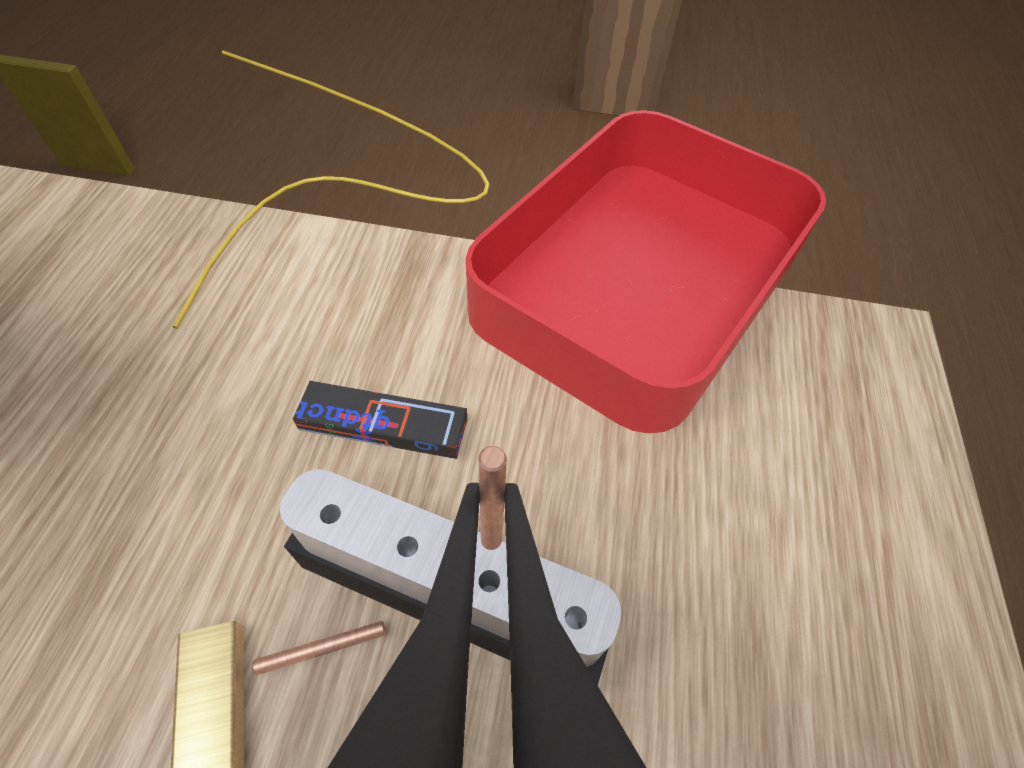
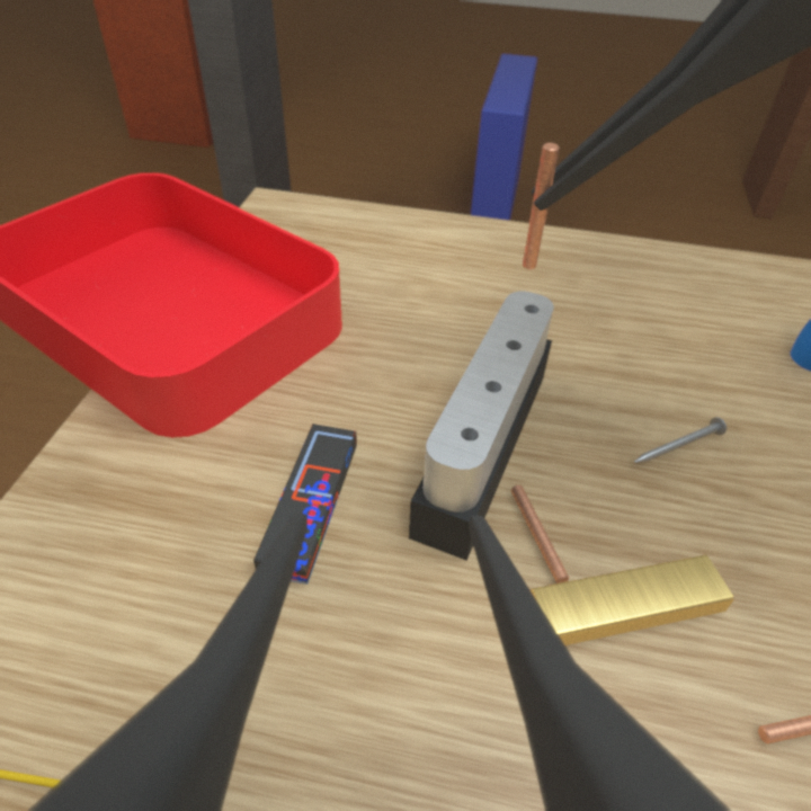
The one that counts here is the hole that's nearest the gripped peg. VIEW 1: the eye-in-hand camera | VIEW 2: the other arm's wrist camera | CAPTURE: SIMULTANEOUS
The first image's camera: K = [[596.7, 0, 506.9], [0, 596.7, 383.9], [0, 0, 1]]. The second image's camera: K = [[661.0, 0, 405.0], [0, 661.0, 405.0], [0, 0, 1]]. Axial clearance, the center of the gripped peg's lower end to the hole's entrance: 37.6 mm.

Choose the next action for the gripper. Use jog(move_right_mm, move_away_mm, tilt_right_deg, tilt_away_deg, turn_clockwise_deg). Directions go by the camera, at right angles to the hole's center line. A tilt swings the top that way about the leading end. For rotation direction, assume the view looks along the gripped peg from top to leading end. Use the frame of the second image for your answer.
jog(-0.3, -0.5, 0, 0, 0)
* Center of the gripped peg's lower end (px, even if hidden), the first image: [491, 540]
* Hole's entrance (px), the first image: [489, 581]
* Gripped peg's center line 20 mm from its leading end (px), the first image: [491, 509]
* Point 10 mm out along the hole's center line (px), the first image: [489, 571]
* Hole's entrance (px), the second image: [513, 345]
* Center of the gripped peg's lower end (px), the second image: [529, 266]
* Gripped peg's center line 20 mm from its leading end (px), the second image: [538, 217]
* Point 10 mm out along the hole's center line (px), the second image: [517, 326]
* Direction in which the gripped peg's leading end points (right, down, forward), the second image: [-0.03, 0.71, 0.70]
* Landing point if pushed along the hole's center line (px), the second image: [514, 344]
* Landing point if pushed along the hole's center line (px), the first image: [490, 582]
